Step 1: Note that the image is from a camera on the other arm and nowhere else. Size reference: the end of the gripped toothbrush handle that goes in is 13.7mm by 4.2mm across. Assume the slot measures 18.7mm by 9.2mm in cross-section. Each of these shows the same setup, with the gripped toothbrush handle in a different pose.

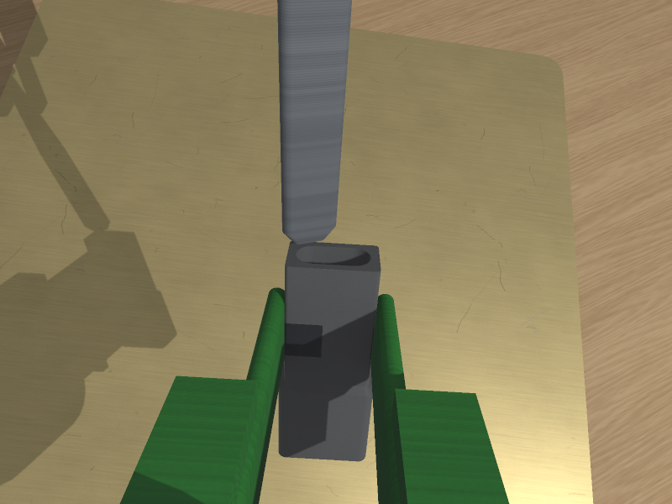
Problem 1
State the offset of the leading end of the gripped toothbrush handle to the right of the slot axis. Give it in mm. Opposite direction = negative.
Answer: -6
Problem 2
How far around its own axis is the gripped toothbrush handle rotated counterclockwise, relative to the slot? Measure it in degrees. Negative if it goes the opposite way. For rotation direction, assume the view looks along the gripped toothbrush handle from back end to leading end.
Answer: 19
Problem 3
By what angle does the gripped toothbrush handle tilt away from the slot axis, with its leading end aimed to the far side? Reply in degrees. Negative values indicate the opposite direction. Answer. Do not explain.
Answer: 15
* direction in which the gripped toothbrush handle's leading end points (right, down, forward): [-0.05, 0.73, 0.68]

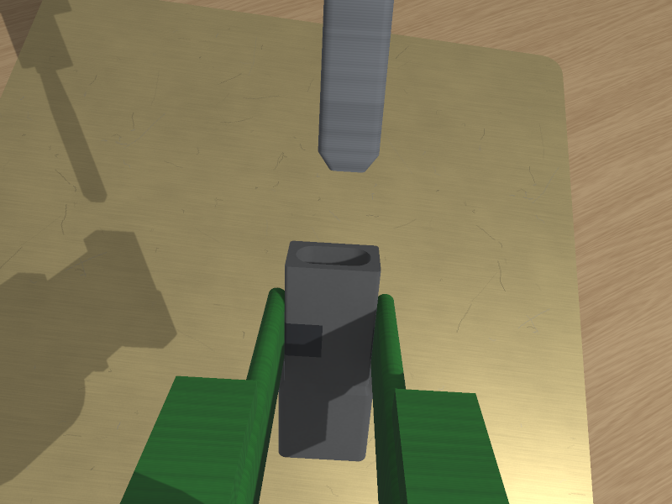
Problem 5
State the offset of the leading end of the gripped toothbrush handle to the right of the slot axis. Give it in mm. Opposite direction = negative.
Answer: 2
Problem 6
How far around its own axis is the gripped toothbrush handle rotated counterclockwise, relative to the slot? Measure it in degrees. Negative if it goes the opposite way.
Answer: 0
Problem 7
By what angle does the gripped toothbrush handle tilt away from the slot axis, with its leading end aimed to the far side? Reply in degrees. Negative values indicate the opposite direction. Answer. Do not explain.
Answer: 0
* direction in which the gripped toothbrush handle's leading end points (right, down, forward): [-0.05, 0.88, 0.47]

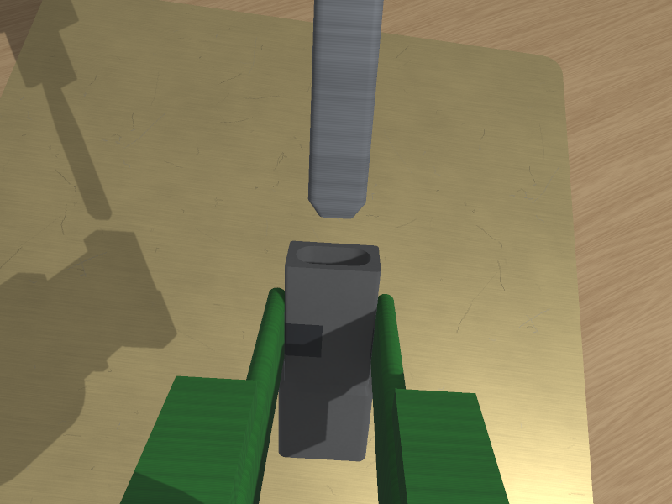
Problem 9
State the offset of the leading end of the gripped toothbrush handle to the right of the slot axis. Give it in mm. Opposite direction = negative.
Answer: 0
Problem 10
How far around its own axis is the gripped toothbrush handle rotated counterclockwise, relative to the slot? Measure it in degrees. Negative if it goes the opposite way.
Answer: 0
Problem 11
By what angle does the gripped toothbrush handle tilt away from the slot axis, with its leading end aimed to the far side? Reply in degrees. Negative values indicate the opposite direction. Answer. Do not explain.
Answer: 0
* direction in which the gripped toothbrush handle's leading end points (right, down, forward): [-0.05, 0.88, 0.47]

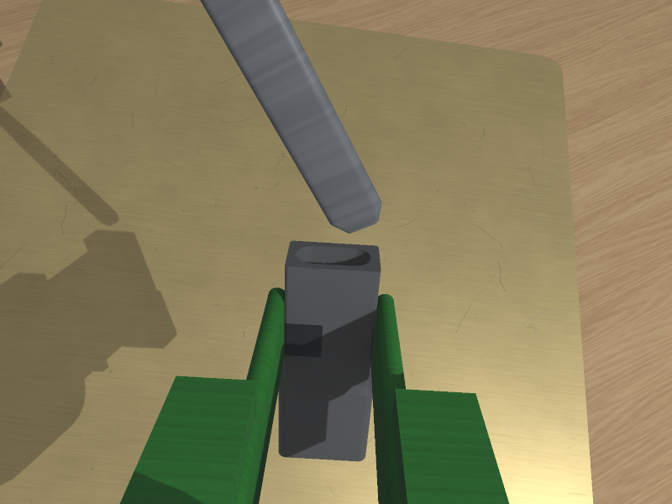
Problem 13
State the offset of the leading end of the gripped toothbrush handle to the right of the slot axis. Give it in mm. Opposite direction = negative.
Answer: 7
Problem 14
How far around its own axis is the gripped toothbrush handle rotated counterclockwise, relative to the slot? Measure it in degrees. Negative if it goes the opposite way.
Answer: -6
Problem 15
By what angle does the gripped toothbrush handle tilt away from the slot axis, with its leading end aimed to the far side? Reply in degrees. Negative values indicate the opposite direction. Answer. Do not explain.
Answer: 5
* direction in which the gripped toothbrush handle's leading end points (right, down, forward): [0.45, 0.76, 0.47]

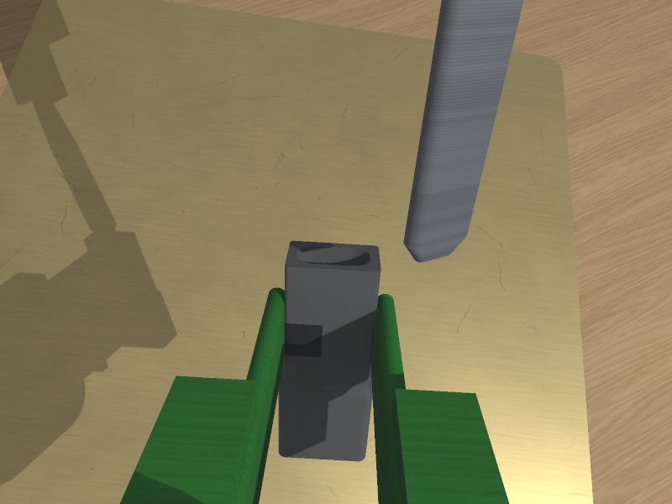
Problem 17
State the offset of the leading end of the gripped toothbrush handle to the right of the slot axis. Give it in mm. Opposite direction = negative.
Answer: 21
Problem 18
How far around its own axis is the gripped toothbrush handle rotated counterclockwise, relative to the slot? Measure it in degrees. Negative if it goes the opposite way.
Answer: 29
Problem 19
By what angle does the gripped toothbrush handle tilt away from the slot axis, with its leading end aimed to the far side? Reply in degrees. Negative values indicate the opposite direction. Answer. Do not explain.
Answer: 7
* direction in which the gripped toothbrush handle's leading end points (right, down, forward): [-0.05, 0.81, 0.58]

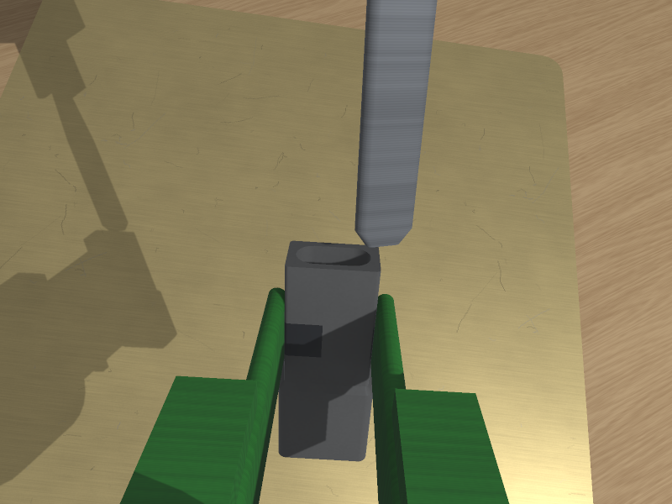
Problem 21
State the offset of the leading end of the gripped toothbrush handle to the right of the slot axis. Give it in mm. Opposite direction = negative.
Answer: 11
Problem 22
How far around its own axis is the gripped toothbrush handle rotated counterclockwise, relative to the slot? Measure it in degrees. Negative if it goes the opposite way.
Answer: 16
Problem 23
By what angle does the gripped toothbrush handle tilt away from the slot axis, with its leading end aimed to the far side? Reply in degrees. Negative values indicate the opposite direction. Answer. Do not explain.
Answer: 0
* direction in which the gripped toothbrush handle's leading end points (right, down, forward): [-0.03, 0.88, 0.48]

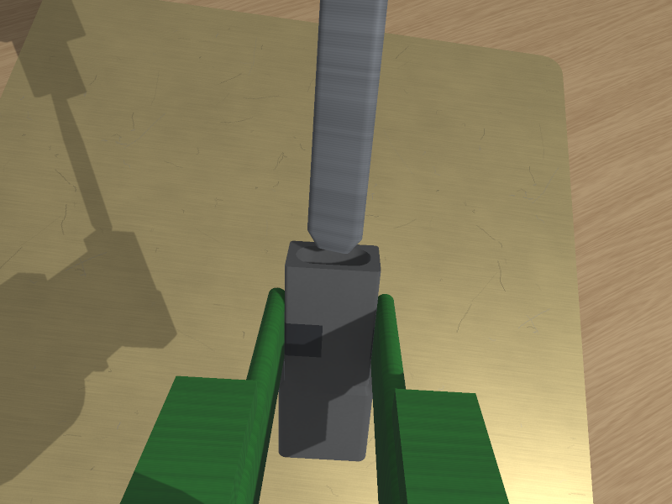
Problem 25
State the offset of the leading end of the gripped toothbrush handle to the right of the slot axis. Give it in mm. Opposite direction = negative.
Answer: 0
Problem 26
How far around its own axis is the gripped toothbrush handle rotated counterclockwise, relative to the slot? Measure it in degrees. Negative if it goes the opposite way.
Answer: -18
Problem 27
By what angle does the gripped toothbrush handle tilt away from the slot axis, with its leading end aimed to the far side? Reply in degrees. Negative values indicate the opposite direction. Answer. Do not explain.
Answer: -2
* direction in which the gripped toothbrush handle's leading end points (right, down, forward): [-0.08, 0.89, 0.44]

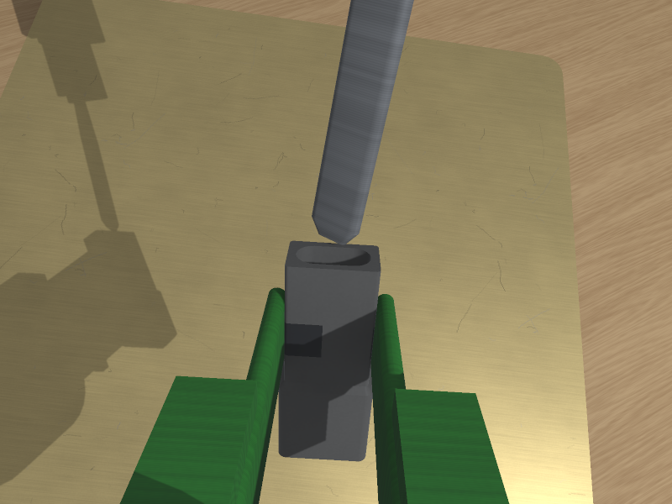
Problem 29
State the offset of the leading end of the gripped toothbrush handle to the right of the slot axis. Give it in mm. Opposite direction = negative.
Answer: -1
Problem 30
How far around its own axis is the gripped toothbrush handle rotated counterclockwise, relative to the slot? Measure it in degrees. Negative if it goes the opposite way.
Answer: -31
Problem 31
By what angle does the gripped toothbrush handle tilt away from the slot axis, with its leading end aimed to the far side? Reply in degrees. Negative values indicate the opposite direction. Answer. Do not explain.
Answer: 1
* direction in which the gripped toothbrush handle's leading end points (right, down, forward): [-0.18, 0.86, 0.48]
